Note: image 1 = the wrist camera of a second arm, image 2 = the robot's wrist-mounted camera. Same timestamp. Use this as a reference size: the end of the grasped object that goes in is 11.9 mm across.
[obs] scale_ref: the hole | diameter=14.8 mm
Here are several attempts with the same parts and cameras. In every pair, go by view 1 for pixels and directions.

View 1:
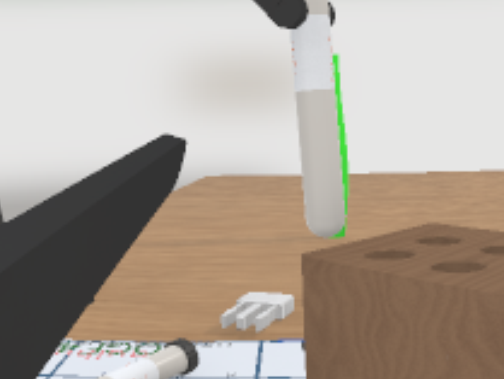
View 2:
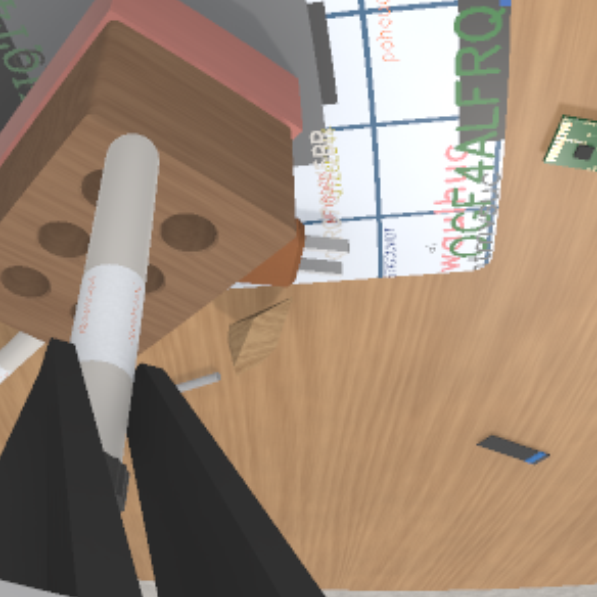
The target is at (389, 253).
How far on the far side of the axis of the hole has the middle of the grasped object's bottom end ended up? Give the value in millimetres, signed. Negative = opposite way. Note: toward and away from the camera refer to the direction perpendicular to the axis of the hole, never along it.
10.0

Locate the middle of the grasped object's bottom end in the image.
(327, 236)

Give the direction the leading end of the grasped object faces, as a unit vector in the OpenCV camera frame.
[0.08, 1.00, 0.03]

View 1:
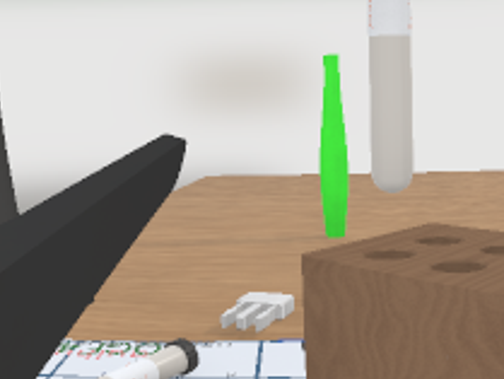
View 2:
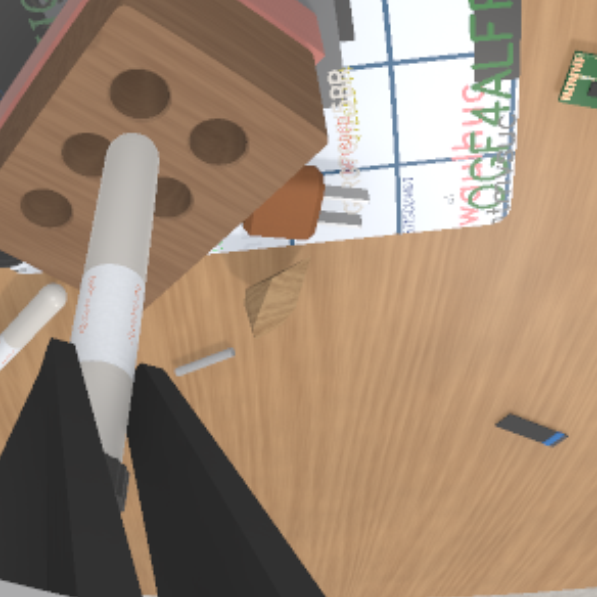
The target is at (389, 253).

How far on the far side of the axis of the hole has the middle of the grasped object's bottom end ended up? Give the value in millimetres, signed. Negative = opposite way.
0.3

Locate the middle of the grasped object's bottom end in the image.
(392, 192)

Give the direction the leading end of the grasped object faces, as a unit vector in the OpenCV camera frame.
[0.02, 1.00, 0.06]

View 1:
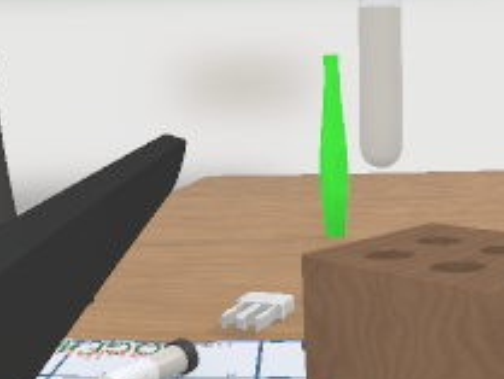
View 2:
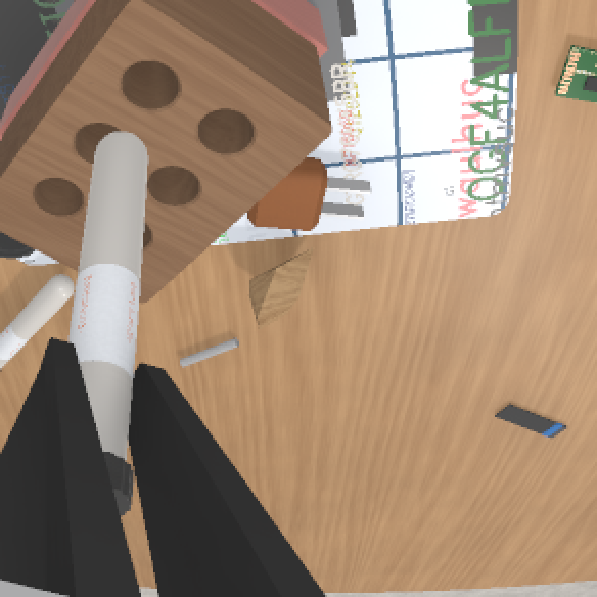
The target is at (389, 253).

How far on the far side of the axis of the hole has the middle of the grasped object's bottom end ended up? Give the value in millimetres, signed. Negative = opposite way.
-4.2

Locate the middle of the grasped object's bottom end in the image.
(381, 167)

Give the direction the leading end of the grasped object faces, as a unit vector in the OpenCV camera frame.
[0.01, 1.00, 0.02]
